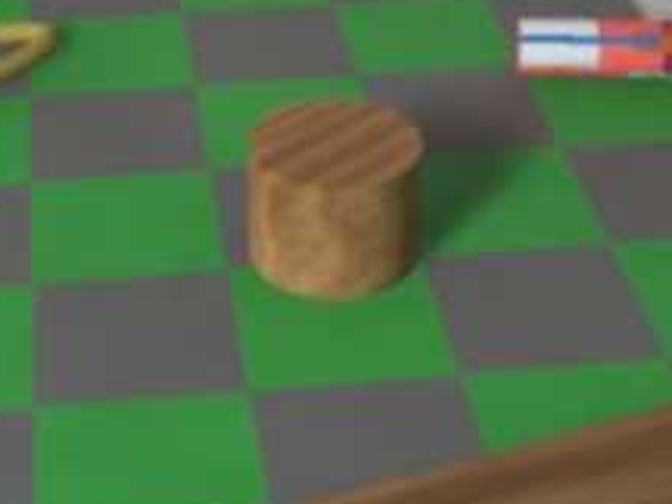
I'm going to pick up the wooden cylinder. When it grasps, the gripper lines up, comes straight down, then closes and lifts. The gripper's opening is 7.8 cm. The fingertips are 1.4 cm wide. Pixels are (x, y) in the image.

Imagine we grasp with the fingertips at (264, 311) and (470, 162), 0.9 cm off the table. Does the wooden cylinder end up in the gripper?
Yes
